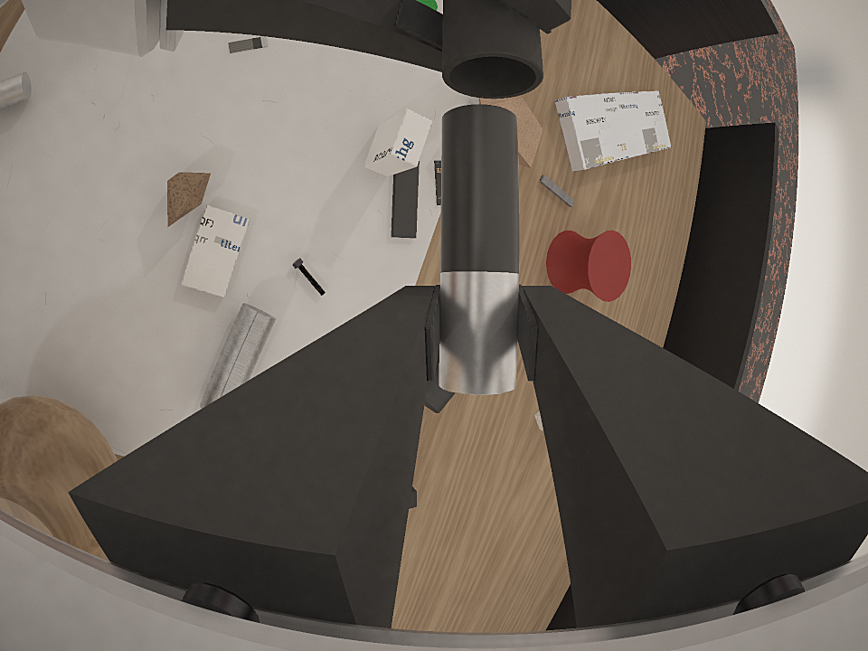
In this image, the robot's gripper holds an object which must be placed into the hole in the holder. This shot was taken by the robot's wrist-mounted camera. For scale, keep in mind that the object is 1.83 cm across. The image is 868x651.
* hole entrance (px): (492, 78)
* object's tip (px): (479, 118)
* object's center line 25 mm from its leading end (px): (480, 216)
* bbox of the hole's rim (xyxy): [449, 56, 535, 96]
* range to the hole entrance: 11.1 cm
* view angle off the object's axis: 67°
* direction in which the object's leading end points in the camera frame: [0.01, -1.00, -0.08]
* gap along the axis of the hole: 0.97 cm
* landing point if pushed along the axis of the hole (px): (479, 84)
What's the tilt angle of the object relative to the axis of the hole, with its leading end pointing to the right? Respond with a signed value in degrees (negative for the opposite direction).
0
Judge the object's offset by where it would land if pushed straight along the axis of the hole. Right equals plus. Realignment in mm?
3.4 mm
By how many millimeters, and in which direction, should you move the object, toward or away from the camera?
3.4 mm toward the camera
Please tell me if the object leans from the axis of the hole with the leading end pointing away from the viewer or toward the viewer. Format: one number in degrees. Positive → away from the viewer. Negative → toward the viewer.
-1
